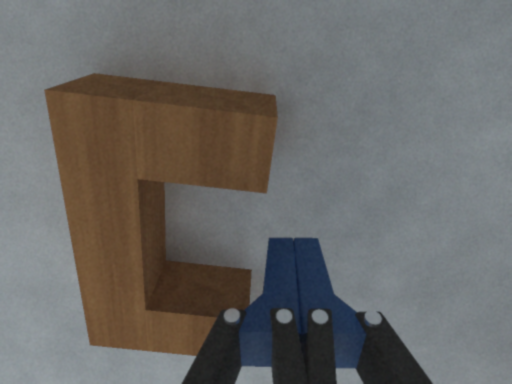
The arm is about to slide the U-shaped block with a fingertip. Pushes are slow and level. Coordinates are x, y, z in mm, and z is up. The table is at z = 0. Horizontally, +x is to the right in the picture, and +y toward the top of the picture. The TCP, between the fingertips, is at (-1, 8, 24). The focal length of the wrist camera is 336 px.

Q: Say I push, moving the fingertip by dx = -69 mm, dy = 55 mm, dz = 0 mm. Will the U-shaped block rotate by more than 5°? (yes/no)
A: yes
